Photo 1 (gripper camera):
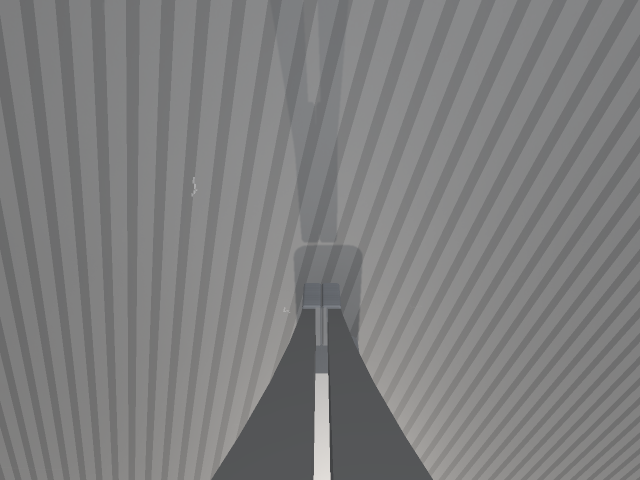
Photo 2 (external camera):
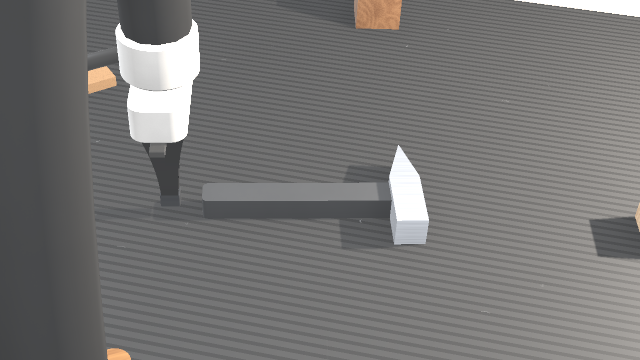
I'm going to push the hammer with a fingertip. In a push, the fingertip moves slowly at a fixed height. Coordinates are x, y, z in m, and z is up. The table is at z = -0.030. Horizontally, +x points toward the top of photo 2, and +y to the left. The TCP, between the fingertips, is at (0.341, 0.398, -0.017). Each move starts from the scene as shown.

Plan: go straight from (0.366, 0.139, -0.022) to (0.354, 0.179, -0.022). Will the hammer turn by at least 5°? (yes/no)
no

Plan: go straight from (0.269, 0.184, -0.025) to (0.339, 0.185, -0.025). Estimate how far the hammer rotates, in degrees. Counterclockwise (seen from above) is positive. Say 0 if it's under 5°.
0

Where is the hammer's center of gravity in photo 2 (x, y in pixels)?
(395, 200)
